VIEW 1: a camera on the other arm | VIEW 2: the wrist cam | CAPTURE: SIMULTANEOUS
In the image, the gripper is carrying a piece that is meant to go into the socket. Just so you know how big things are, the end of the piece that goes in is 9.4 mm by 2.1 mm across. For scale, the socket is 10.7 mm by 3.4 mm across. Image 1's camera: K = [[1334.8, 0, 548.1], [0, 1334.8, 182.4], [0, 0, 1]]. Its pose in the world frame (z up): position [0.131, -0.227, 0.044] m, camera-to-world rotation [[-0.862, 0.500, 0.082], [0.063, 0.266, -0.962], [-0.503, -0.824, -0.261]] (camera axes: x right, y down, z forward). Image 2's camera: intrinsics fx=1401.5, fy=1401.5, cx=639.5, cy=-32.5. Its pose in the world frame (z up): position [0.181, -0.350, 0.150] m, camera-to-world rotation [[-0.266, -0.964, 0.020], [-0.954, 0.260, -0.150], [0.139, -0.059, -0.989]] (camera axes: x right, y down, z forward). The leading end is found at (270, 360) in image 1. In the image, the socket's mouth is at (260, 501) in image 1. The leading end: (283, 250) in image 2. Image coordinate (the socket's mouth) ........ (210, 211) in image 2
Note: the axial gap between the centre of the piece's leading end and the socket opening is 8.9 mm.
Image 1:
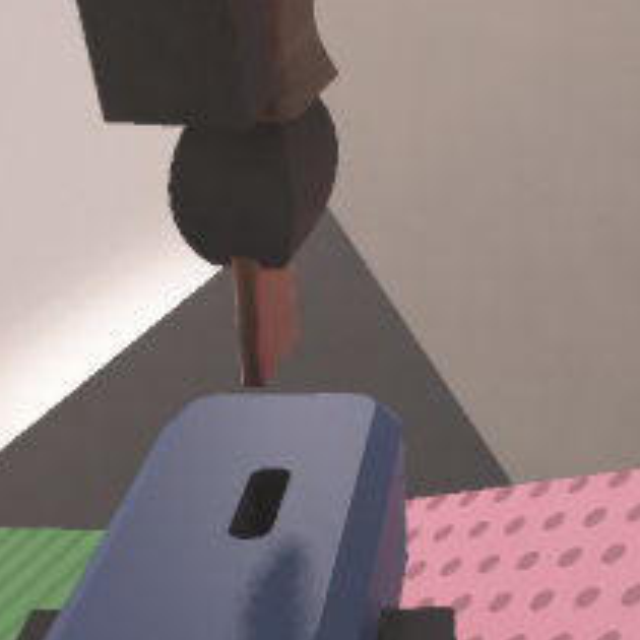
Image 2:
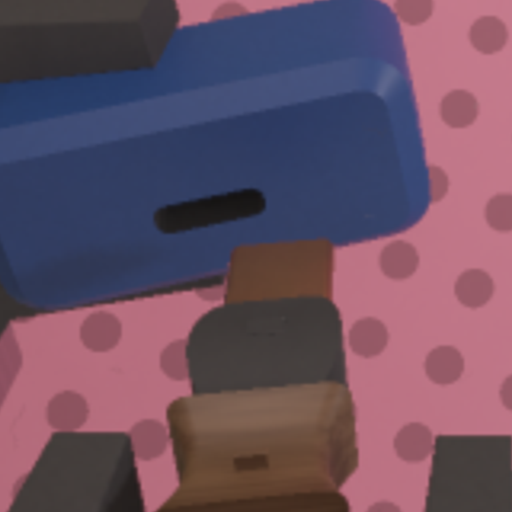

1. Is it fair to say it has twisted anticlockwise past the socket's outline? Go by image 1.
No

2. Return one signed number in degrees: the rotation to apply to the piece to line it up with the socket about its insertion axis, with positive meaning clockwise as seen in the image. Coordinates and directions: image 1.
-7

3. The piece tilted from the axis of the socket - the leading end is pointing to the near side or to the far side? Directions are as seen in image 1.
far side

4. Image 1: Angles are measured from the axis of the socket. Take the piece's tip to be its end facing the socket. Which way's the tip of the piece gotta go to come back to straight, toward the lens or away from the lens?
Toward

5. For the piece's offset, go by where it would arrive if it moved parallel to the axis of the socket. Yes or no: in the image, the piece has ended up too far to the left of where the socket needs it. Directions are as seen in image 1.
No

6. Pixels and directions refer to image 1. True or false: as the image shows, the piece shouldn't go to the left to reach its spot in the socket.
False

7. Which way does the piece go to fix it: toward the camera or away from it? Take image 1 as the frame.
Toward the camera, 7.0 mm.

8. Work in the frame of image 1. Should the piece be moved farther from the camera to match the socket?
No

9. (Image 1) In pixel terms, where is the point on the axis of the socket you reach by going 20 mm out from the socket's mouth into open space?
(242, 266)

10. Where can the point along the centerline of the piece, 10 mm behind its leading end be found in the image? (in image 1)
(263, 249)

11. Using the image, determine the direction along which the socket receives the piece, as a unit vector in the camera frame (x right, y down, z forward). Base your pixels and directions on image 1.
[0.01, 0.95, 0.30]

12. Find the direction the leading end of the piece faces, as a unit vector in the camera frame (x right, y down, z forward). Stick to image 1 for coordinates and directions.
[-0.01, 0.93, 0.36]

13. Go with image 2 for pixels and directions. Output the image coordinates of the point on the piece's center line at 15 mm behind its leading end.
(272, 364)

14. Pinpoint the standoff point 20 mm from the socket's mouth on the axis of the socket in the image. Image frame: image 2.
(198, 348)

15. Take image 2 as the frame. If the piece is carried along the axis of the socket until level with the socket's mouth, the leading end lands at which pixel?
(283, 195)

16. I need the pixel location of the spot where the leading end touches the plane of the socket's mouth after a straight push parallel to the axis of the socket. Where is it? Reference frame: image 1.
(277, 456)
